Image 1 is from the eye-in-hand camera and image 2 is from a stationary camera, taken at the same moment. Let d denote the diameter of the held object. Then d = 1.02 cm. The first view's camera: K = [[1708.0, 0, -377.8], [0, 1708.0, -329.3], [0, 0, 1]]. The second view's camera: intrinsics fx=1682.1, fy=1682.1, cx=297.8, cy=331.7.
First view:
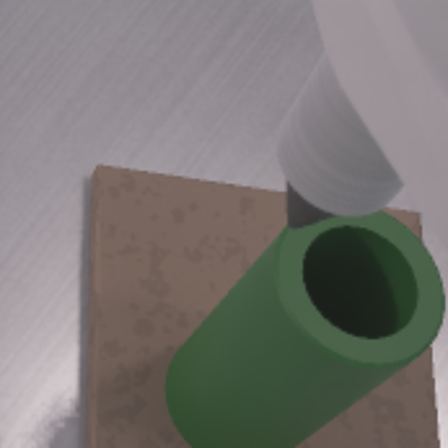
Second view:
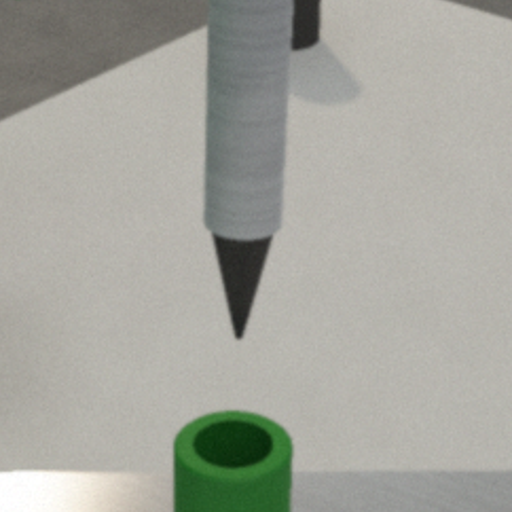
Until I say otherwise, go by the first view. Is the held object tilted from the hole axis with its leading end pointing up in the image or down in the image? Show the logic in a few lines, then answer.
Leading end at (293, 224)
20 mm back along its center line: (347, 145)
If it were straight, that would be at (356, 151)
The difference has a component of 6.6 px up in the image
At about 12.15 px/mm, that's 6.6 / 12.15 = 0.5 mm
Its rear end leans asin(0.5 / 20) = 1° that way, so its leading end points down in the image
Answer: Down

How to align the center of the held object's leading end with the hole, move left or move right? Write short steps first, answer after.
Leading end at (293, 224), hole at (359, 281)
Gap along the axis ≈ 11.0 mm
Pushed straight in, it lands at (263, 257)
Its miss has a component of 91.0 px left
Scale that way ≈ 10.43 px/mm
Offset = 91.0 / 10.43 = 8.7 mm
Answer: Right

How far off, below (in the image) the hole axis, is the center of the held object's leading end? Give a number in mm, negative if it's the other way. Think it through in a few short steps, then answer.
Leading end at (293, 224), hole at (359, 281)
Gap along the axis ≈ 11.0 mm
Pushed straight in, it lands at (263, 257)
Its miss has a component of 25.4 px up in the image
Scale that way ≈ 10.74 px/mm
Offset = 25.4 / 10.74 = 2.4 mm
Answer: -2.4
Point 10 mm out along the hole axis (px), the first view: (392, 251)
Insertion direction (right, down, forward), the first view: [0.06, 0.57, 0.82]
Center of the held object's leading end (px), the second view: (238, 337)
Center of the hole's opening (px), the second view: (233, 443)
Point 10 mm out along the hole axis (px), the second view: (233, 381)
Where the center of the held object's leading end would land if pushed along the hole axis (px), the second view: (237, 404)

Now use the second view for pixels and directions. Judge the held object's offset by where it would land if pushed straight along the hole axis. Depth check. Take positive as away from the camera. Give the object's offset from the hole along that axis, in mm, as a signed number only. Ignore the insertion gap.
+9.0

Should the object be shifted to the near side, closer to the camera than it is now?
Yes
